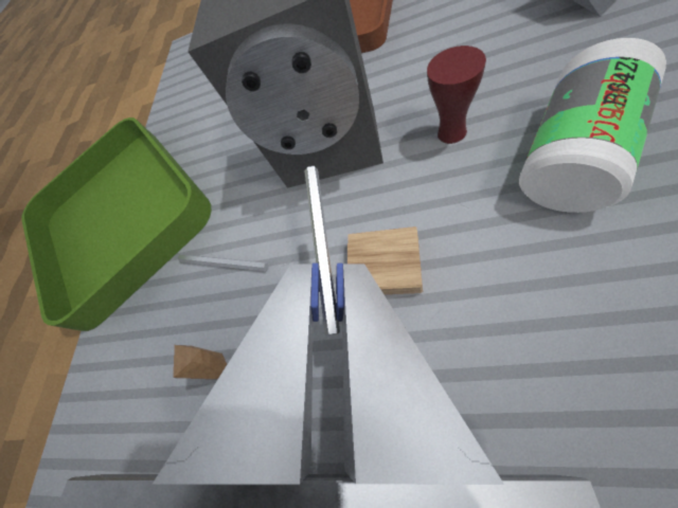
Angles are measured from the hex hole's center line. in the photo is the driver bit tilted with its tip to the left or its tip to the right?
left
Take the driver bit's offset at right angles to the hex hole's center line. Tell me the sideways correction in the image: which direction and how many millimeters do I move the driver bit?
Left, 2.5 mm
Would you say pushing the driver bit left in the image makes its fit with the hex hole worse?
No
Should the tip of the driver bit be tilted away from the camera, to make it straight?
Yes
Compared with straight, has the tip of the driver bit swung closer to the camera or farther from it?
closer
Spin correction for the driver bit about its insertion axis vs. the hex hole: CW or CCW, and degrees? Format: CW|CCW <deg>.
CCW 18
